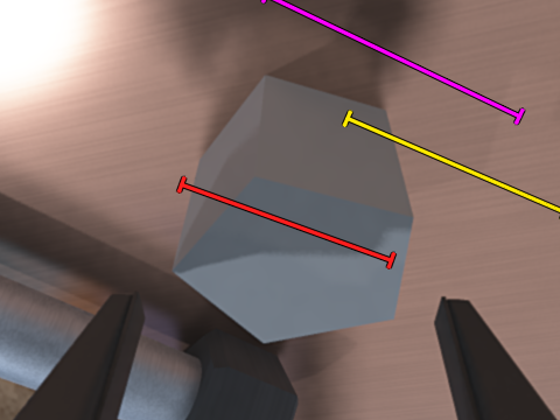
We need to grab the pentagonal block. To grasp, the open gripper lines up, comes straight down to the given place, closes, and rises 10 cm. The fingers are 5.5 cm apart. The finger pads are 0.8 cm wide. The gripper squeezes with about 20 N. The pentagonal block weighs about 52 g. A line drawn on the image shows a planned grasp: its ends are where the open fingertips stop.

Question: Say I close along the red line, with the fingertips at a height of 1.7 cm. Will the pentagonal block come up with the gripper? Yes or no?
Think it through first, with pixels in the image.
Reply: Open fingertips: (181, 184) and (391, 260)
Way in: clear.
The fingers overlap it by 2.0 cm from their tips.
Width at the pads: 4.7 cm
Once gripped, the pads press on it about 5° from head-on.
Weight: about 52 g
Center of mass: (299, 209), 0.6 cm horizontally from the middle of where it's gripped
The pads can hold that.
Answer: Yes
